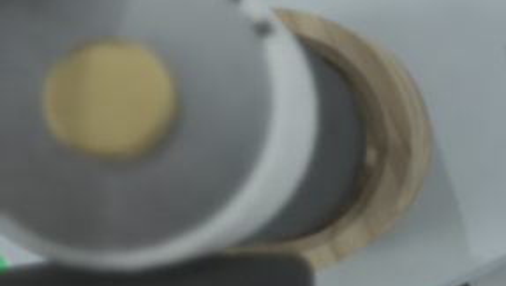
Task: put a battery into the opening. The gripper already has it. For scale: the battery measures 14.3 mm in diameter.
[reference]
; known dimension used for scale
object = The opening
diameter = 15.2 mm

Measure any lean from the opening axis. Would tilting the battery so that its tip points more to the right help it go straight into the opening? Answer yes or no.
yes
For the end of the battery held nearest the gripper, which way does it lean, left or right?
right
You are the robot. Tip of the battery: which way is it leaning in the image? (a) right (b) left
b
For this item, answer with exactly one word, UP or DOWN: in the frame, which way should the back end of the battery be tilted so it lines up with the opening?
DOWN
